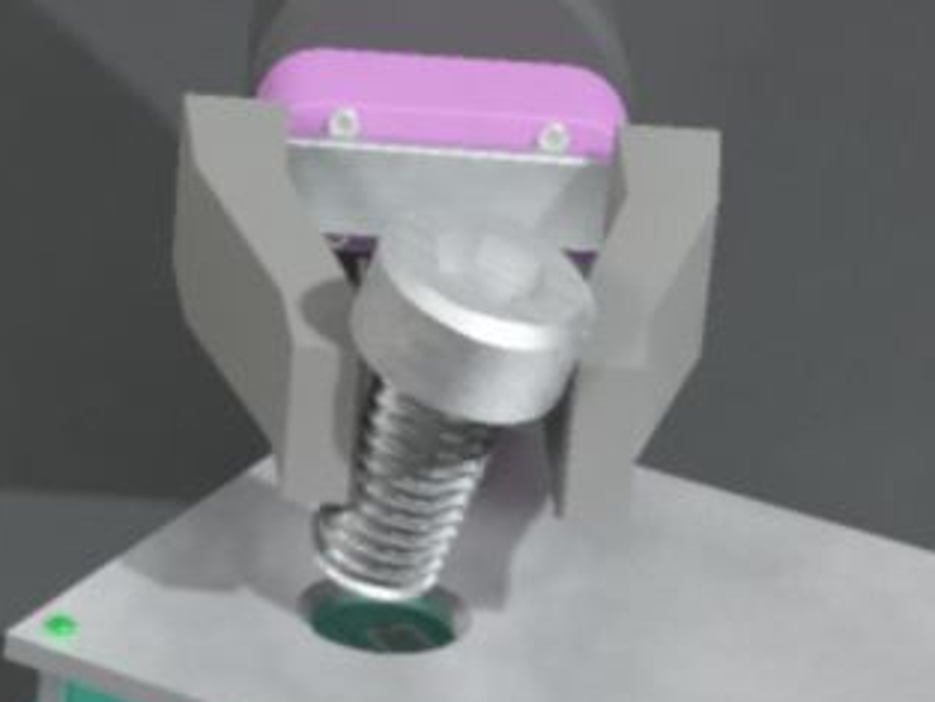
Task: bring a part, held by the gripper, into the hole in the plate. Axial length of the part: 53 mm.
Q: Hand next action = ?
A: Tilt the part's back end 14° left and 11° farther from the camera, pivoting on its tip. Move the part 2.5 mm right. Then guide it straight in.

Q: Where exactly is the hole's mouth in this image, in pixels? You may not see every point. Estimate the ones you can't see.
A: [383, 612]

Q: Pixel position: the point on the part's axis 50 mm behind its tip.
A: [485, 280]

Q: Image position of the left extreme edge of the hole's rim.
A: [309, 605]

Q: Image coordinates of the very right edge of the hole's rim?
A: [458, 619]

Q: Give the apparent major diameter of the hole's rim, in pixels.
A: 149 px

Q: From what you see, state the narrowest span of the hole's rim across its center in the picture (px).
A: 69 px

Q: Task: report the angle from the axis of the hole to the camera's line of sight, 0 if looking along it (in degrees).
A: 63°

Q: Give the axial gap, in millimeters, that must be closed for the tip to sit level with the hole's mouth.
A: 8.3 mm

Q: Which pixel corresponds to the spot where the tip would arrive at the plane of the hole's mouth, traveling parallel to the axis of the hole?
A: [366, 609]

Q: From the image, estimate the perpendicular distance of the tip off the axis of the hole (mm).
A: 2.5 mm
